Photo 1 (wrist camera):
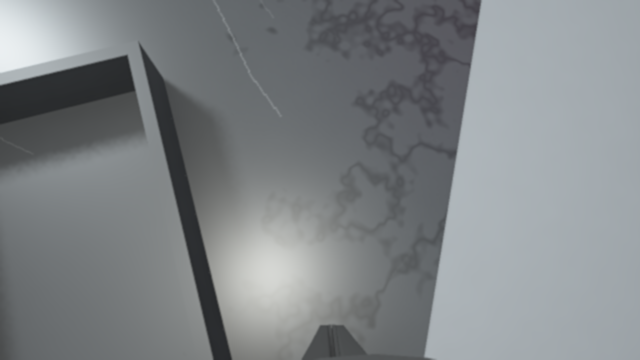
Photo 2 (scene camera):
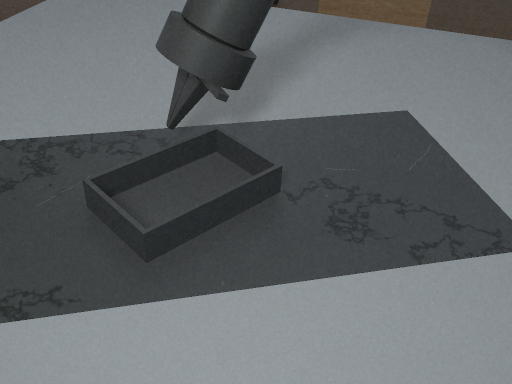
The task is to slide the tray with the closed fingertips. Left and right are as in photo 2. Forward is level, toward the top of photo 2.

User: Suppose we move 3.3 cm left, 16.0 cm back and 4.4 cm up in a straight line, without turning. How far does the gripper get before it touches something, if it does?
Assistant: All the way
